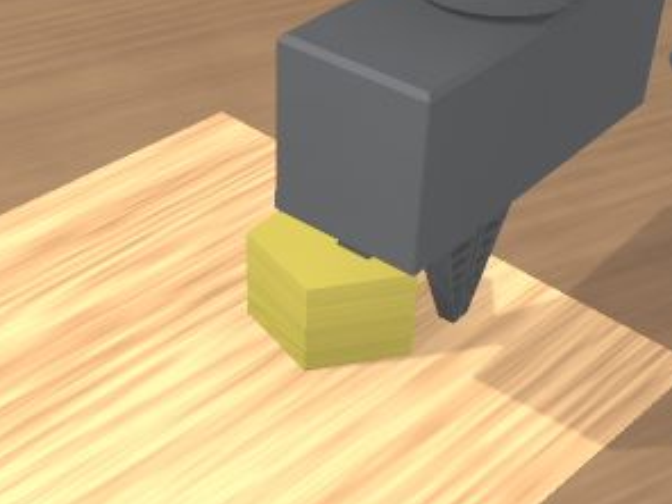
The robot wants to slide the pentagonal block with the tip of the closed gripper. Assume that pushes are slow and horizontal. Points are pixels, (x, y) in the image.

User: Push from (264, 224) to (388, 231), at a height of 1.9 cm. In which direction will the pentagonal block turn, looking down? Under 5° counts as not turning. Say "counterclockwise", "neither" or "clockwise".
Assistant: clockwise
